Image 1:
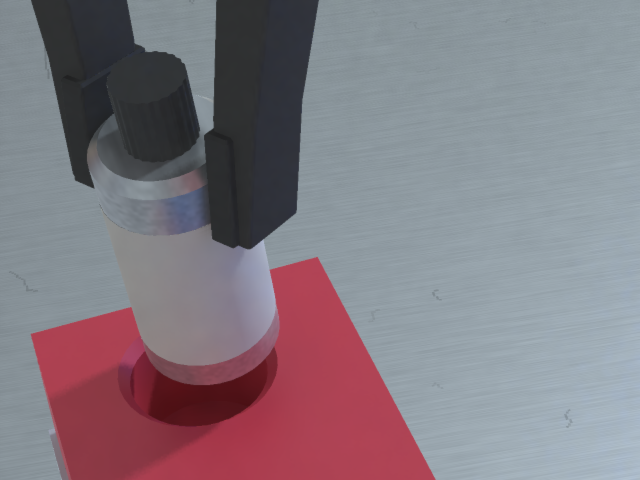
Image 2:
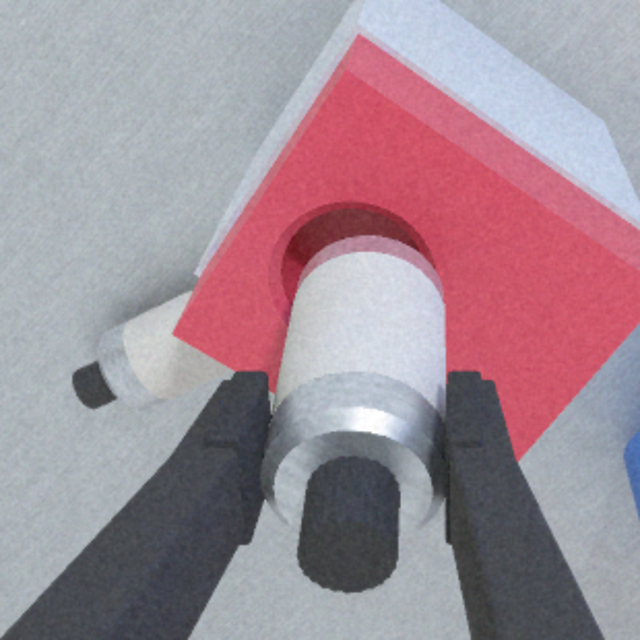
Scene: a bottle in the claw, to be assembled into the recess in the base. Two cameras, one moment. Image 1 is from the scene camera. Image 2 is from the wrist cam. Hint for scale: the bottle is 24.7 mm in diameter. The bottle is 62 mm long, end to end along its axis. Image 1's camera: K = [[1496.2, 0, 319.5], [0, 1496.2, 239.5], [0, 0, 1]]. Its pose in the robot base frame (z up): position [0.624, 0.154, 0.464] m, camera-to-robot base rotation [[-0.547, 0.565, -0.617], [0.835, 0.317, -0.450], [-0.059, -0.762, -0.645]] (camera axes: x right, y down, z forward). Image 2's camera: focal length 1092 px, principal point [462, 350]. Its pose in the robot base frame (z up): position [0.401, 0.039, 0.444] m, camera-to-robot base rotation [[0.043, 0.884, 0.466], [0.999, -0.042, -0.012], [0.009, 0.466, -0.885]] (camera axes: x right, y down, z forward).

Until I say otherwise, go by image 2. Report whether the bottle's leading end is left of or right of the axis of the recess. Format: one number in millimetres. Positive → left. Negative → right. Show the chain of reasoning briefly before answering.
Leading end at [371, 294], recess at [352, 281]
Gap along the axis ≈ 8.5 mm
Pushed straight in, it lands at [374, 274]
Its miss has a component of 19.8 px right
Scale that way ≈ 5.72 px/mm
Offset = 19.8 / 5.72 = 3.5 mm
=> -3.5

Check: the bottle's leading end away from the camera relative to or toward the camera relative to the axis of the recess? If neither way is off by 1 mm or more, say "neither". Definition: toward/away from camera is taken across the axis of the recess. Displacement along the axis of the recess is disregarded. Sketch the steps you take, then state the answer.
Image 2: leading end at [371, 294], recess at [352, 281]
Image 1: leading end at [213, 338], recess at [197, 367]
Let g be the gap along the axis, d the offset away from image 2's camera, and s the offset to the right in image 2
s ≈ 3.5 mm
In image 2 it looks 1.6 mm out along the axis: 0.42 g + 0.91 d - 0.02 s = 1.6
In image 1 it looks 4.8 mm out along the axis: 0.71 g - 0.38 d - 0.59 s = 4.8
Solving: g = 8.5 mm, d = -2.1 mm
=> toward

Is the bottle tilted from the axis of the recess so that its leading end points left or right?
left

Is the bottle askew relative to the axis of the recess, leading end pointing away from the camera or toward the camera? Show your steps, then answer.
If it were straight, the bottle would be seen about 25° from end-on
It's seen about 32° from end-on
Its tail end leans 32 - 25 = 7° away from the camera, so its leading end points toward the camera
=> toward
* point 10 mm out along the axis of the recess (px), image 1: [191, 328]
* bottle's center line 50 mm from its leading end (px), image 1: [160, 133]
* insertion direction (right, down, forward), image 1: [0.06, 0.76, 0.65]
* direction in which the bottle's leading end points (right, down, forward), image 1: [0.11, 0.69, 0.72]
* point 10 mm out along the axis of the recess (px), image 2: [348, 306]
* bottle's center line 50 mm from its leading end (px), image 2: [353, 493]
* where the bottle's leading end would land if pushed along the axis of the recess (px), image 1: [218, 371]

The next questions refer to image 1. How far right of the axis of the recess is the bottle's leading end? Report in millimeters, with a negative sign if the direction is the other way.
3.7

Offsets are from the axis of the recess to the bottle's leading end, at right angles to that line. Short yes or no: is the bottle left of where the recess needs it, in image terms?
No
